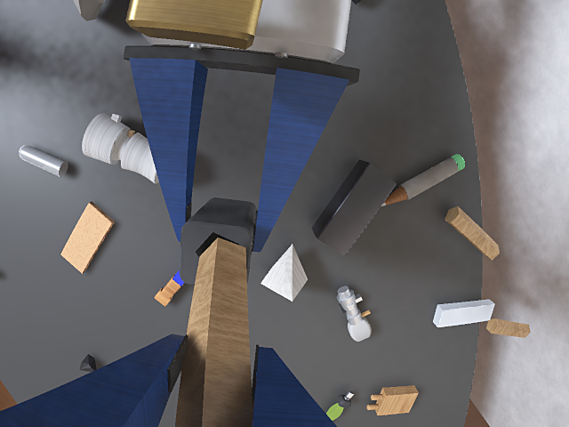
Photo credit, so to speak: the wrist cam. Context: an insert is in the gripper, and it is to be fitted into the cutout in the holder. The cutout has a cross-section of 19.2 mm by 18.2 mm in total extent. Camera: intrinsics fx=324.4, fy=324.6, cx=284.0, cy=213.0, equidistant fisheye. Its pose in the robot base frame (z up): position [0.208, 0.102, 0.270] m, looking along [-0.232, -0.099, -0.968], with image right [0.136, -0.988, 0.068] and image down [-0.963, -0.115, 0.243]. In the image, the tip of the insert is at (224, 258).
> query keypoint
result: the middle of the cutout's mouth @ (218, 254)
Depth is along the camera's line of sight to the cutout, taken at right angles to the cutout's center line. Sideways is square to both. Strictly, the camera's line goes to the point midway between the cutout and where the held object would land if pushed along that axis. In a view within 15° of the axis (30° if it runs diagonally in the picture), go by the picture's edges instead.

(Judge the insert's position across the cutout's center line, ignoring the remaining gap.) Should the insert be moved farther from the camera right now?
Yes
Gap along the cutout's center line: 8.9 mm
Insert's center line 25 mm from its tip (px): (221, 300)
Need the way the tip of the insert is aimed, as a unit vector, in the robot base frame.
[0.21, 0.08, -0.98]
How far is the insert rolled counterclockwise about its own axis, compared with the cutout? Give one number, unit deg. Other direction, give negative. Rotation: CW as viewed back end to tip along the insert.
0
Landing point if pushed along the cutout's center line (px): (227, 251)
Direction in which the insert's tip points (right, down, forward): [-0.12, -0.44, 0.89]
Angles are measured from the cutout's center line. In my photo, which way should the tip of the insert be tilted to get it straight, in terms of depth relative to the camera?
Away from the camera
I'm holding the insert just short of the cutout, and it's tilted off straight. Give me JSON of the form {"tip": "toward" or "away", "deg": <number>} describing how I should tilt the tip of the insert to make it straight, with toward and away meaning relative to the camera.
{"tip": "away", "deg": 12}
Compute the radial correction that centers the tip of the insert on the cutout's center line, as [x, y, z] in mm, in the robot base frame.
[-2.0, 3.5, 0.0]
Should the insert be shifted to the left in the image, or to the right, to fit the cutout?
It should be shifted to the left.
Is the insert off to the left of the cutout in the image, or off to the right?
It's off to the right.
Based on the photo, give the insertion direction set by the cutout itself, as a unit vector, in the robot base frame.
[-0.04, -0.02, -1.00]
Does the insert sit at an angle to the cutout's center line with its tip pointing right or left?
Left
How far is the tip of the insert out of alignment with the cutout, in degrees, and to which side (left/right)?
9 degrees, left
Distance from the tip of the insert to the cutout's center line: 4.0 mm
